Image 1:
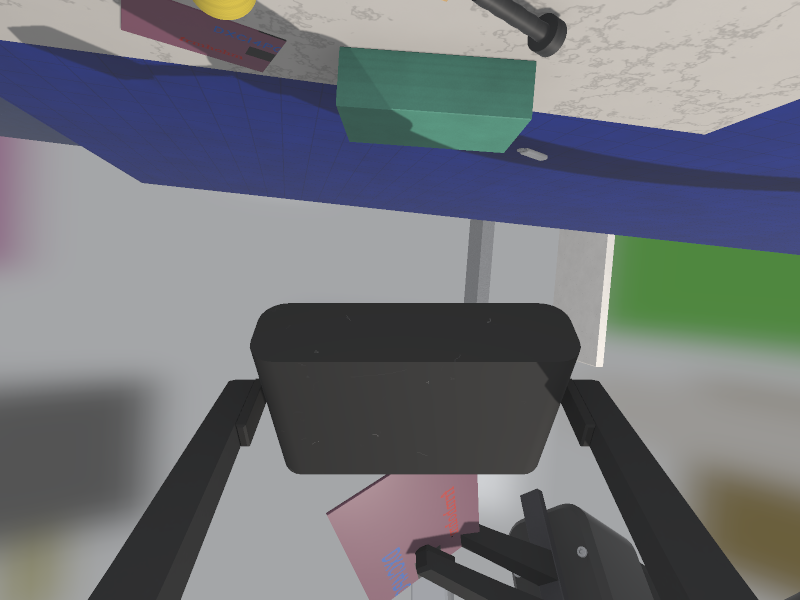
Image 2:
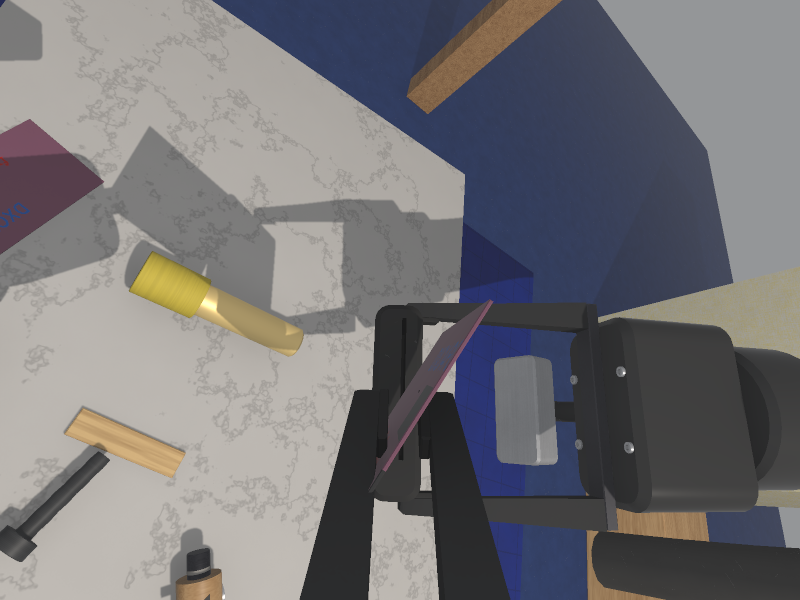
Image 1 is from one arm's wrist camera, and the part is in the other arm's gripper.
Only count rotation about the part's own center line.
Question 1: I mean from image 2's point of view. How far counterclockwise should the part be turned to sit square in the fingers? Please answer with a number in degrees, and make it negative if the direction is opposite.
32

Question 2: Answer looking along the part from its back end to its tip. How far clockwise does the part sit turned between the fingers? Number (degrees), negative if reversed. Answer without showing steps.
32

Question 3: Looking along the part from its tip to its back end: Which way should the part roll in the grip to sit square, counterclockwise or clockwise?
clockwise

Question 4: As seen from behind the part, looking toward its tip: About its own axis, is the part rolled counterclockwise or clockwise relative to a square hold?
clockwise
